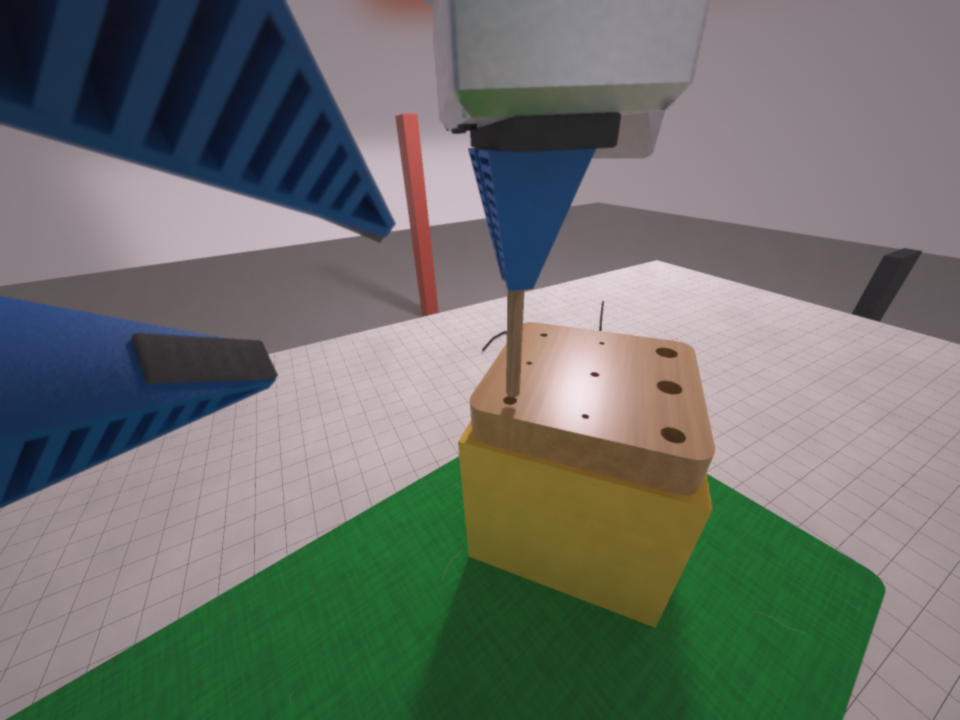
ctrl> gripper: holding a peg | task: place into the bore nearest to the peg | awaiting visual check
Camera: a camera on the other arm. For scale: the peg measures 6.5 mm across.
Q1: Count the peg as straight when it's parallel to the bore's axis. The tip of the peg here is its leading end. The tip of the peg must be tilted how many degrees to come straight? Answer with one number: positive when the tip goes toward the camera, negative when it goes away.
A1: +6°
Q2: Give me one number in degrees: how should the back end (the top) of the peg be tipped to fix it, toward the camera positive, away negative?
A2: -6°
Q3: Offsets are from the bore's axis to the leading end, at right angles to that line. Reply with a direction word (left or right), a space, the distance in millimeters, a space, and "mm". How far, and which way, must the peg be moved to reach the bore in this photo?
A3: left 1.4 mm
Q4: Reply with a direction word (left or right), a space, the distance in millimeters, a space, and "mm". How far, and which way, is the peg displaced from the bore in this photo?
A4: right 1.4 mm
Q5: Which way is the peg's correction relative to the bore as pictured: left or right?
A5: Left
